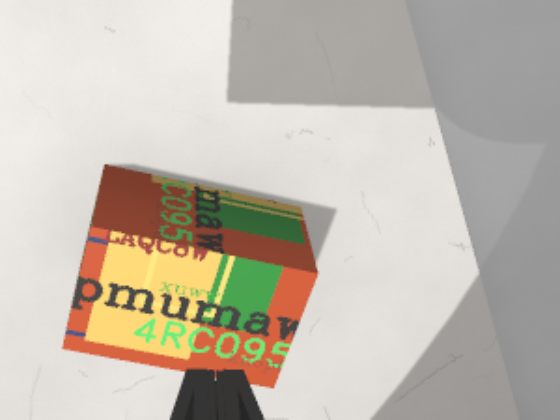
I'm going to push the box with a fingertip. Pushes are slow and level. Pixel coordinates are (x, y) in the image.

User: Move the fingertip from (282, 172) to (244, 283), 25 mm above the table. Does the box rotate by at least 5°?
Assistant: Yes
